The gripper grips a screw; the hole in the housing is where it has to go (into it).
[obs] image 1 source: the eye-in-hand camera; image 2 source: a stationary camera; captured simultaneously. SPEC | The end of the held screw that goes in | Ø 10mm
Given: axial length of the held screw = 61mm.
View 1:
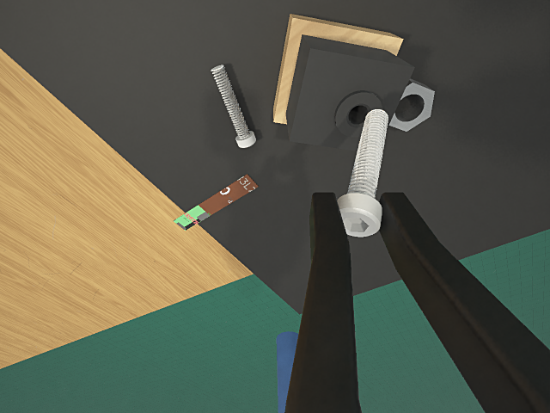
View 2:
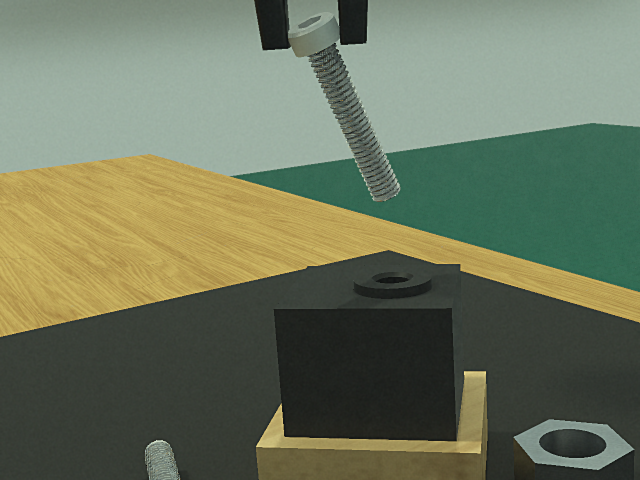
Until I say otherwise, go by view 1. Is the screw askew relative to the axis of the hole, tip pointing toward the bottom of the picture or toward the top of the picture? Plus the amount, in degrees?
up, 13°

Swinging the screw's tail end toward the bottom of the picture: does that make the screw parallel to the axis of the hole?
no

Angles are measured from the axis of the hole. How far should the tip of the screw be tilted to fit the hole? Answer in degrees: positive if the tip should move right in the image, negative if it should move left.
-20°

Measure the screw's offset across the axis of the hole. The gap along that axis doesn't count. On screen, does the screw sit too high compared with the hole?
Yes

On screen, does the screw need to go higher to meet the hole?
No
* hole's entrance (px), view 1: [358, 116]
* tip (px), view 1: [376, 118]
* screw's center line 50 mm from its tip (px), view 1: [360, 199]
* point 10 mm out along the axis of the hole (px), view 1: [363, 123]
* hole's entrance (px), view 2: [392, 277]
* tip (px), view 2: [387, 194]
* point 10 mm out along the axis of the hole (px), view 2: [390, 247]
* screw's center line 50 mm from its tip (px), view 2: [324, 56]
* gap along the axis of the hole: 25.6 mm
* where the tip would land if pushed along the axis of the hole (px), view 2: [391, 269]
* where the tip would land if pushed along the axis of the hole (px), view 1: [362, 99]

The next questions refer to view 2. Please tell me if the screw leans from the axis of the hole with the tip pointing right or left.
right
